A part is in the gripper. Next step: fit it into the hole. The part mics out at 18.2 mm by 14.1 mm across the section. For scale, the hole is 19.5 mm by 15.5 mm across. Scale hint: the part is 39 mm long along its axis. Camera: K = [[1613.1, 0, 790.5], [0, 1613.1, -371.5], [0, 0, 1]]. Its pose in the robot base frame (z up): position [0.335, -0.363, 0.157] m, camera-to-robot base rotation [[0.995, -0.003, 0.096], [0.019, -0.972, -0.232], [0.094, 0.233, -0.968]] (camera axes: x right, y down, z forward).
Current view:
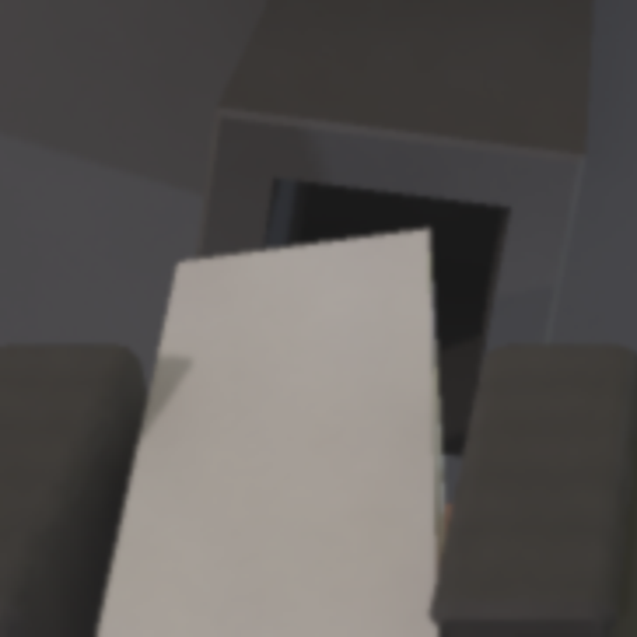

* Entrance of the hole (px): (372, 321)
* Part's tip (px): (316, 374)
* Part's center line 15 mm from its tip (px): (301, 572)
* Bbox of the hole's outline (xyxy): [235, 177, 511, 457]
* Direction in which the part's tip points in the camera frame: [-0.22, -0.25, 0.94]
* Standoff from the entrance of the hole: 9.9 mm
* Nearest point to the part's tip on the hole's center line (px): (346, 426)
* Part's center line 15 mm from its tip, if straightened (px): (260, 573)
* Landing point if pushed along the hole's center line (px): (344, 272)
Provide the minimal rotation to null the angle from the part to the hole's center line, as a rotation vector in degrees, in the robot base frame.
[-1, -8, 0]
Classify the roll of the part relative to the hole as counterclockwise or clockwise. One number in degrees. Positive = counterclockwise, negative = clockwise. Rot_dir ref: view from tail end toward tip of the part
11
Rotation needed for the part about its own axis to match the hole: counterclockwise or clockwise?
Clockwise
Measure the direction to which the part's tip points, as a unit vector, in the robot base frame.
[-0.13, 0.02, -0.99]
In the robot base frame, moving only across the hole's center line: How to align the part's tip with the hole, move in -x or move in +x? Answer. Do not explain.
+x
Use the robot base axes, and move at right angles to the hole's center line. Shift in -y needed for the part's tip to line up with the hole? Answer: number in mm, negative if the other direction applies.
3.8
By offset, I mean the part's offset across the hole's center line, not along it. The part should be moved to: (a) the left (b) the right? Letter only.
b
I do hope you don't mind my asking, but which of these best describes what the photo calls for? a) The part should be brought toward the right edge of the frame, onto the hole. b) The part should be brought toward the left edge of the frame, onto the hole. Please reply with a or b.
a
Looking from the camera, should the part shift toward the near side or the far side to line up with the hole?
Far side
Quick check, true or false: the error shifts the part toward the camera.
True
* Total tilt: 8°
